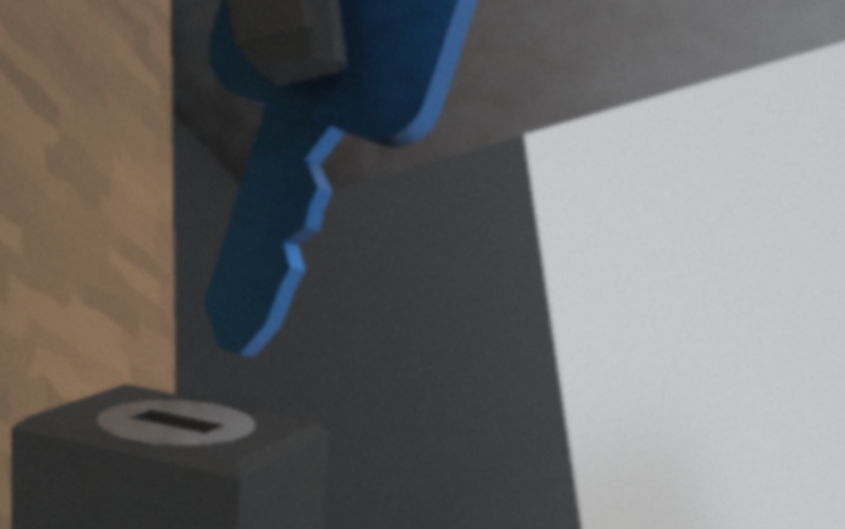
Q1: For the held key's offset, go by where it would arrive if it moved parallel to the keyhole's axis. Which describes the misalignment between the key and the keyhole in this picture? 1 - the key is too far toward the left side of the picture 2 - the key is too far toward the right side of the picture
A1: 2
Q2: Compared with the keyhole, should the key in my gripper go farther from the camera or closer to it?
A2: It should go farther from the camera.
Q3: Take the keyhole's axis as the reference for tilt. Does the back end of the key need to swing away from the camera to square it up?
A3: No
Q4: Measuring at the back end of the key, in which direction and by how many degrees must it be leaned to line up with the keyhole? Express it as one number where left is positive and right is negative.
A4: +15°
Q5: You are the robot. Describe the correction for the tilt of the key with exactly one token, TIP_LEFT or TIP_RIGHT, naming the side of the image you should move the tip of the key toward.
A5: TIP_RIGHT
